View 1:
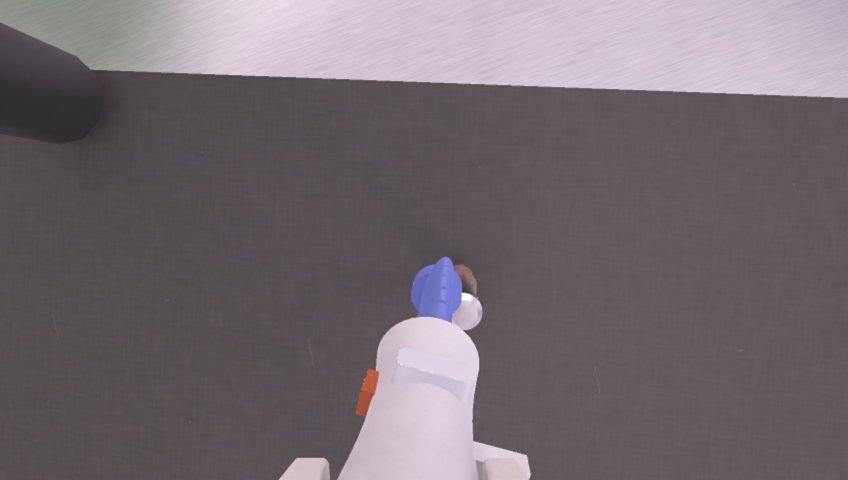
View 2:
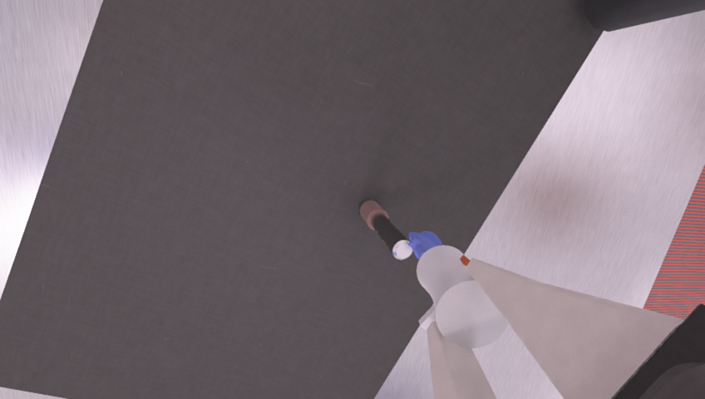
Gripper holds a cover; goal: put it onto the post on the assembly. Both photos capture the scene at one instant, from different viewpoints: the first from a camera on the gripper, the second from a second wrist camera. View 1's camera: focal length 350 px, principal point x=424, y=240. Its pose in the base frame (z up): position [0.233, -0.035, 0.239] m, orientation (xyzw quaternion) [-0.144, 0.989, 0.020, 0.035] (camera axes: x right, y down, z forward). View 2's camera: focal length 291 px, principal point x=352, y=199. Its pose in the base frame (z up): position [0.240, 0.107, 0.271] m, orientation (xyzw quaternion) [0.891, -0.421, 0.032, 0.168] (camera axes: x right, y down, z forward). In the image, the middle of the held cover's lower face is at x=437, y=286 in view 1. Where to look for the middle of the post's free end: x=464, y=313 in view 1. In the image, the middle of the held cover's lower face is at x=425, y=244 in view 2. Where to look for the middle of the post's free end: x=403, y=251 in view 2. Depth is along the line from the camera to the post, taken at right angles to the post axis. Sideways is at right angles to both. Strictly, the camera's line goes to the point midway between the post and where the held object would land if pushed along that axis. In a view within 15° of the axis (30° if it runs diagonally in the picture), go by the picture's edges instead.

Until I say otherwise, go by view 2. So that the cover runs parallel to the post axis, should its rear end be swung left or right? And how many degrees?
5° right
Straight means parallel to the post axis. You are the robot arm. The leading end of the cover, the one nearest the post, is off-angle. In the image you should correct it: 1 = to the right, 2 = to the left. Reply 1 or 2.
2
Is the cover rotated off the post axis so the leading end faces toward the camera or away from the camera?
Away
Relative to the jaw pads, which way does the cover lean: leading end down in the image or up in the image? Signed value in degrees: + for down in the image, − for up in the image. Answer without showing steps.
5
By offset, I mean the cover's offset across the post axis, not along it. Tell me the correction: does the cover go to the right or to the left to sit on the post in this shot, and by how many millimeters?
To the left, 13.9 millimeters
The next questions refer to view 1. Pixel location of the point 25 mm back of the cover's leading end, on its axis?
x=433, y=320
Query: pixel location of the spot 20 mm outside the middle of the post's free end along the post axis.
x=466, y=326
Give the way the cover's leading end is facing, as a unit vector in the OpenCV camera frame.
[0.10, -0.31, 0.95]
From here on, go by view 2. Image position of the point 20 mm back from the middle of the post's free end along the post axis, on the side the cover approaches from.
x=415, y=265
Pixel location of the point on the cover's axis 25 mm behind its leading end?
x=433, y=256
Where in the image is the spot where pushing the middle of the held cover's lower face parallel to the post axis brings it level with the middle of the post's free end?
x=423, y=242
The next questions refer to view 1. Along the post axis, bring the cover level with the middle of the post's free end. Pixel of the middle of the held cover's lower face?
x=437, y=285
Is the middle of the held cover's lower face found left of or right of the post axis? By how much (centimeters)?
1.04 cm left
